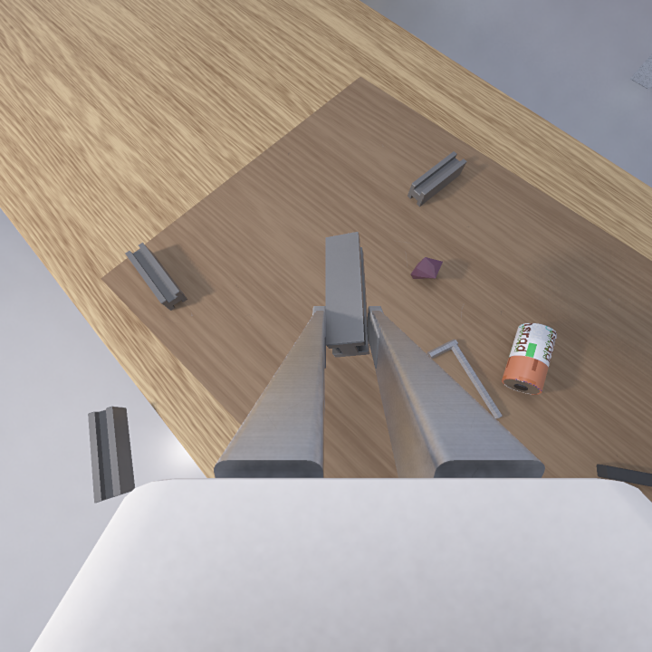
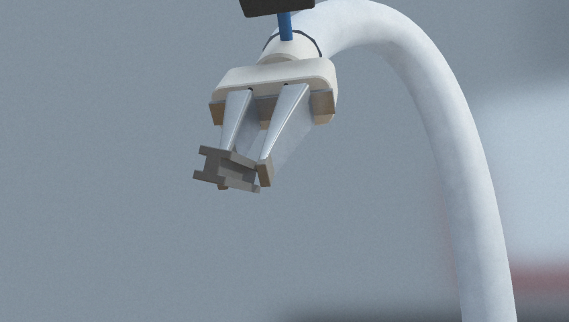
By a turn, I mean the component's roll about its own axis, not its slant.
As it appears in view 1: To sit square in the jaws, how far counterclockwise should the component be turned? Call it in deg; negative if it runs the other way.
-15
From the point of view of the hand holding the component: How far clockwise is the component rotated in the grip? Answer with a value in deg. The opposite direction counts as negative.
-15
